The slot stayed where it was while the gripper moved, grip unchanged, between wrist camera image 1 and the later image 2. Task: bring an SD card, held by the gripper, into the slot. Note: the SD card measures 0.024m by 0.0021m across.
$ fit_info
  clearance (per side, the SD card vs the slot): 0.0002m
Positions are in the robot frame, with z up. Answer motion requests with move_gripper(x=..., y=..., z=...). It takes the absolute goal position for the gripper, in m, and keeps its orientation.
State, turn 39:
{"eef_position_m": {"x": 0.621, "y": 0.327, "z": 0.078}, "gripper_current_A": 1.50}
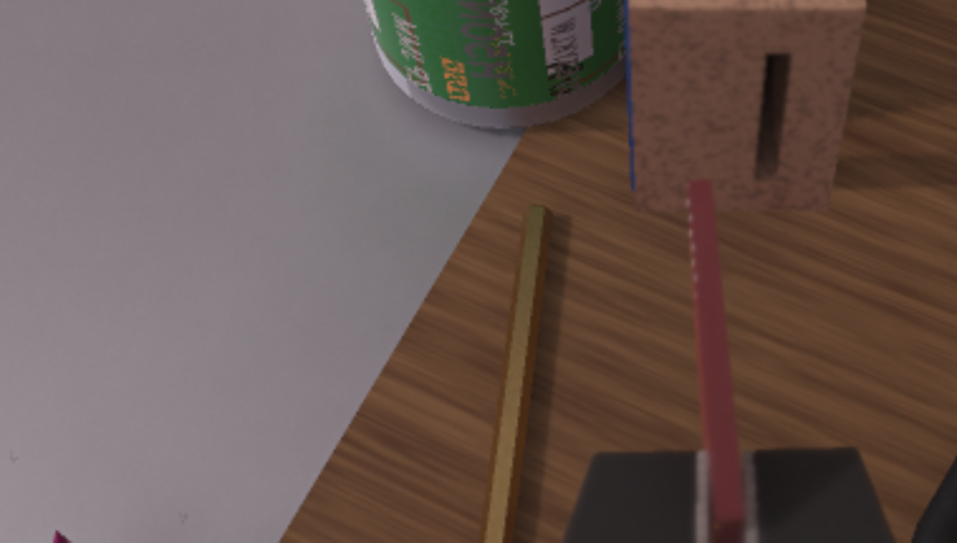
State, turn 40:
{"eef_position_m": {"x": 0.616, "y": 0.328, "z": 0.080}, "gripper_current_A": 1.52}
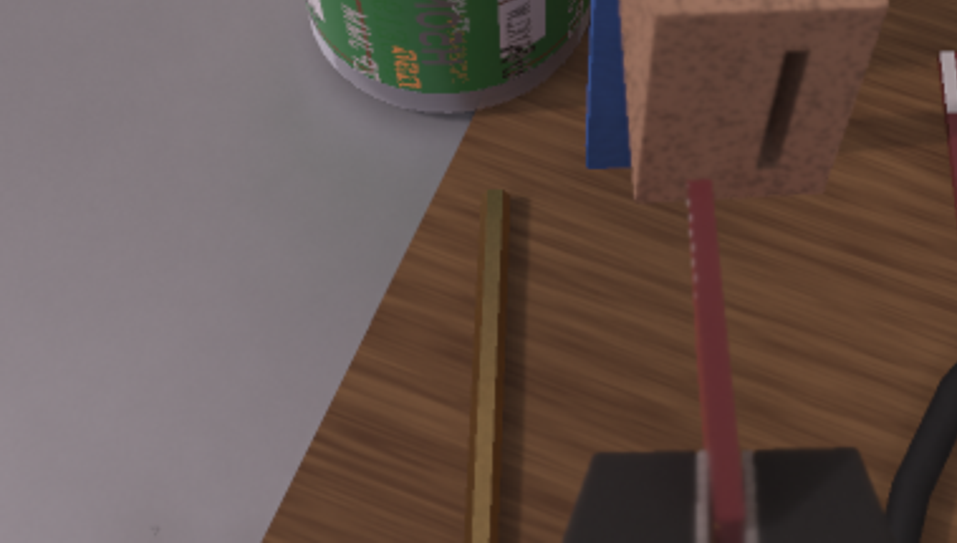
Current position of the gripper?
{"x": 0.616, "y": 0.328, "z": 0.080}

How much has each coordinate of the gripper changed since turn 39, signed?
{"x": -0.005, "y": 0.001, "z": 0.002}

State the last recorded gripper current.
1.52 A

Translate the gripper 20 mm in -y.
move_gripper(x=0.616, y=0.308, z=0.080)
